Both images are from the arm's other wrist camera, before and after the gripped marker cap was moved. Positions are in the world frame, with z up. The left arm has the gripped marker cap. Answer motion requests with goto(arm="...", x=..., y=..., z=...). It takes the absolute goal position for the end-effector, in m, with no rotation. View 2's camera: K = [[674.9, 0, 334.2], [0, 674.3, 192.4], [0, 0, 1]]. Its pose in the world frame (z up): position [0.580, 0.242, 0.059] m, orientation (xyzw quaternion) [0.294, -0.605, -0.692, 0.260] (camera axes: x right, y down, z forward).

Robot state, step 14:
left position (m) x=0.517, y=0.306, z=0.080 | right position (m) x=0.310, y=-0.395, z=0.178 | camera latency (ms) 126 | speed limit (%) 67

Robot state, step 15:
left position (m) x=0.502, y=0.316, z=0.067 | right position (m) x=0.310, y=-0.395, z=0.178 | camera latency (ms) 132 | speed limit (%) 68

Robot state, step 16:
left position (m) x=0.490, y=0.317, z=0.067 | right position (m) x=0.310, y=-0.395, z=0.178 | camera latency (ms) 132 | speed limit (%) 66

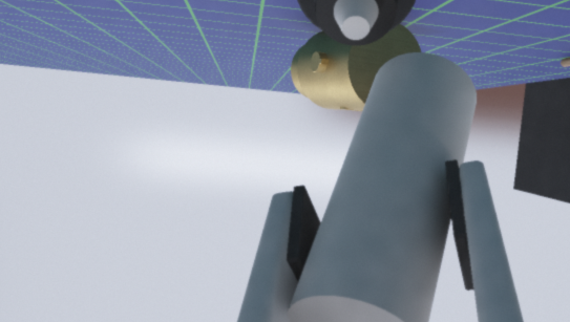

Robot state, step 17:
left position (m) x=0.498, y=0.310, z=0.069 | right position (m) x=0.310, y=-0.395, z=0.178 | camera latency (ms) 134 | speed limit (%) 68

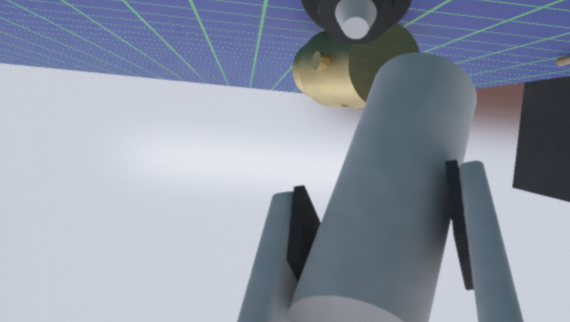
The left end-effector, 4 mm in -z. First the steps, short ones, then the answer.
Now at x=0.498, y=0.310, z=0.069
Move by x=0.000, y=0.000, z=-0.004
x: 0.498 + 0.000 = 0.498
y: 0.310 + 0.000 = 0.310
z: 0.069 - 0.004 = 0.065
Answer: goto(arm="left", x=0.498, y=0.310, z=0.065)
